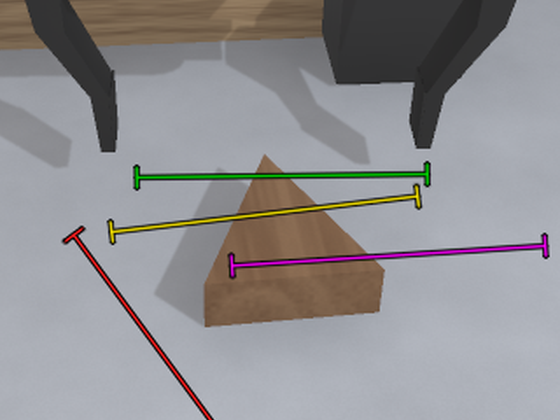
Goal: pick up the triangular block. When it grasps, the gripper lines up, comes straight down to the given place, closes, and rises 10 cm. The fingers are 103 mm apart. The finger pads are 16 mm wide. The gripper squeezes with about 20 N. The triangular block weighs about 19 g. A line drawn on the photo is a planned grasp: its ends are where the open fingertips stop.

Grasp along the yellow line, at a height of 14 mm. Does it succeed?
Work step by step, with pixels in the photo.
Open fingertips: [111, 231] and [417, 196]
Way in: clear.
The fingers overlap it by 5 mm from their tips.
Width at the pads: 29 mm
Once gripped, the pads press on it about 25° from head-on.
Weight: about 19 g
Center of mass: [282, 253], 14 mm horizontally from the middle of where it's gripped
The pads can hold that.
Answer: Yes.
